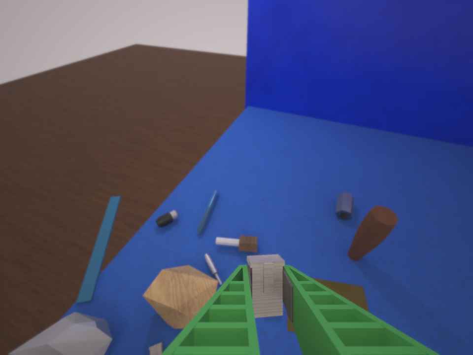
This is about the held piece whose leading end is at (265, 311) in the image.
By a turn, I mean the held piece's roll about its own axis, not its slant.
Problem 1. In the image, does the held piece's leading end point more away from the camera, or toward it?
Away
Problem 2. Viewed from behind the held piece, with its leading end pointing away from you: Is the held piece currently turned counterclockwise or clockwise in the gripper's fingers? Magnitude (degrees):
Counterclockwise, 8°
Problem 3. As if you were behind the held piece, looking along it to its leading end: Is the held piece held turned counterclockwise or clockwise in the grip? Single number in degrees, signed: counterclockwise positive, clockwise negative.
+8
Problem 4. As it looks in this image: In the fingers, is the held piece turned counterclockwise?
Yes
